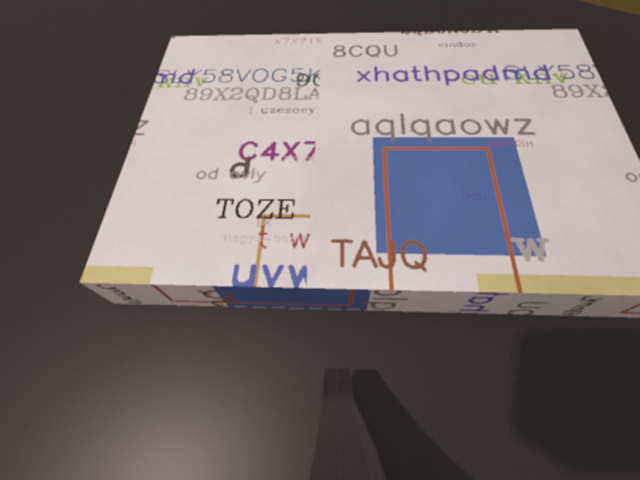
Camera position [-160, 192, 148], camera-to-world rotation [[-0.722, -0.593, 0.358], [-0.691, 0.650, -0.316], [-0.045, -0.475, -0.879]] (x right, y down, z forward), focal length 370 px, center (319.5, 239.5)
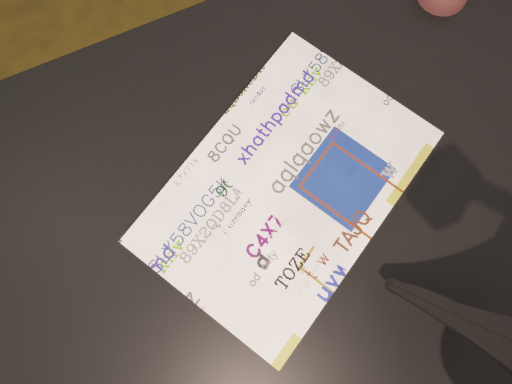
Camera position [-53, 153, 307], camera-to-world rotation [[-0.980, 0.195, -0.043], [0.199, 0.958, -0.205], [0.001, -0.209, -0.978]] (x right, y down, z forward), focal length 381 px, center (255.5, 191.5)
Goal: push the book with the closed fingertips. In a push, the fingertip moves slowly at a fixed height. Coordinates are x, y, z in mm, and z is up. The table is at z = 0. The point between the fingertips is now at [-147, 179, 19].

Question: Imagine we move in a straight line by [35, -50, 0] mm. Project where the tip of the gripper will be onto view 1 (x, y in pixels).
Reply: [355, 220]

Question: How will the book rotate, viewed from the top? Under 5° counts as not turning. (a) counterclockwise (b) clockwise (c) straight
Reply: c
